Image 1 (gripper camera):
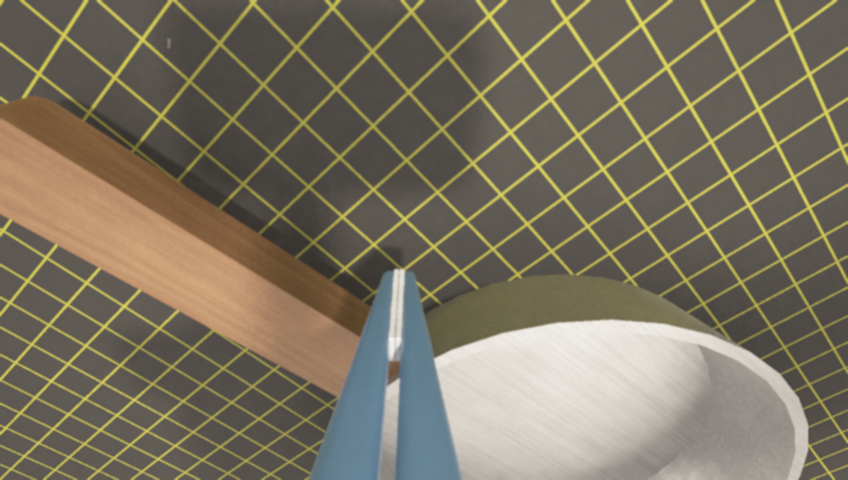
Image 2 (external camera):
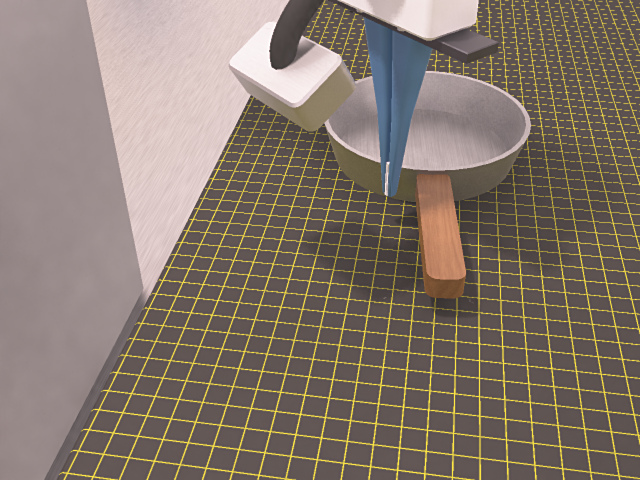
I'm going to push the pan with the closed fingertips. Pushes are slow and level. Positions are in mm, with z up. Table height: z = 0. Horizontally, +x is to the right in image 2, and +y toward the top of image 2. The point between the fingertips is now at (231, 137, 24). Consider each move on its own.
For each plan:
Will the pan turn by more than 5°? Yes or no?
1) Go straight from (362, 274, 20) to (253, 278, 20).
Yes
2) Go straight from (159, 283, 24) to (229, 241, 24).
No
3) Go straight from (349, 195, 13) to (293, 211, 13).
No
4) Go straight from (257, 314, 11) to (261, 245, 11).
No
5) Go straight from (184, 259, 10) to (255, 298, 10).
Yes
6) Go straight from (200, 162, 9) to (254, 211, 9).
No
